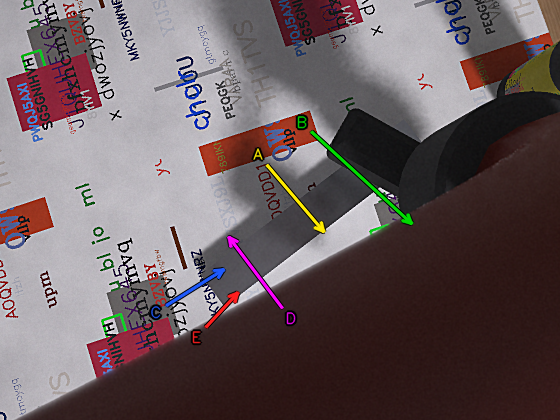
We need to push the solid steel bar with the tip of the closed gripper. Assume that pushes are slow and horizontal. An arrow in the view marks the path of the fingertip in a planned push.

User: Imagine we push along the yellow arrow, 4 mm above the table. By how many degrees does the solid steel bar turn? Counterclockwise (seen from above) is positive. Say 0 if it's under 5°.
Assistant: 22
